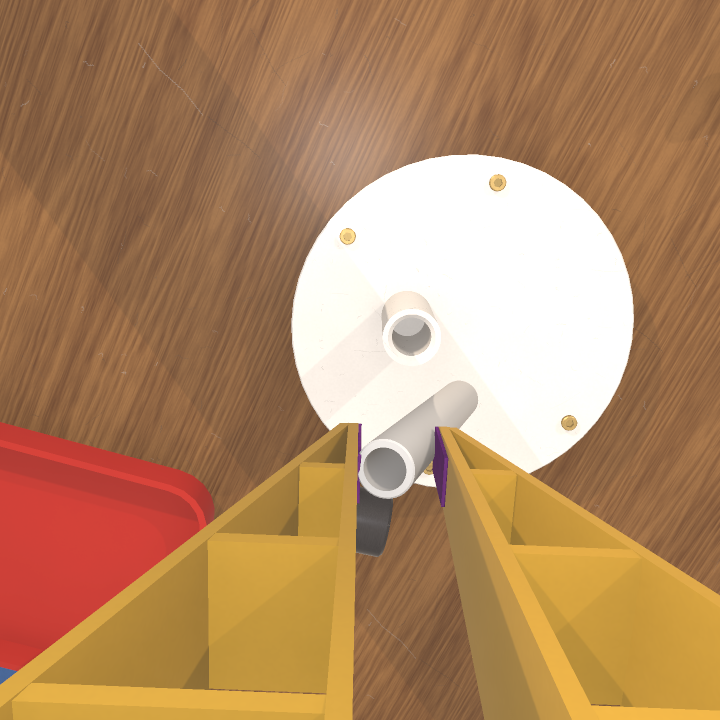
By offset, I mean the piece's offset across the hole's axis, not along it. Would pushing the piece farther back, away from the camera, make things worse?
Yes

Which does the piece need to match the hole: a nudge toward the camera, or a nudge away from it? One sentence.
It needs a nudge toward the camera.

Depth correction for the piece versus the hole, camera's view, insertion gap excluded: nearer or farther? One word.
nearer

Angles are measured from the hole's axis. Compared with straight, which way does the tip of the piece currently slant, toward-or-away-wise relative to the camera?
Away from the camera

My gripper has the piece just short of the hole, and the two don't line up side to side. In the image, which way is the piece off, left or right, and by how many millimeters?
Right, 7 mm

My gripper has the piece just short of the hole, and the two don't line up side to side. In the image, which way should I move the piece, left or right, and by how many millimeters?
Left, 7 mm

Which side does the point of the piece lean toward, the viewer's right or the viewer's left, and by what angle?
The viewer's right, 12°

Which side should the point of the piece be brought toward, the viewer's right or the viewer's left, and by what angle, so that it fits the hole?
The viewer's left, 12°
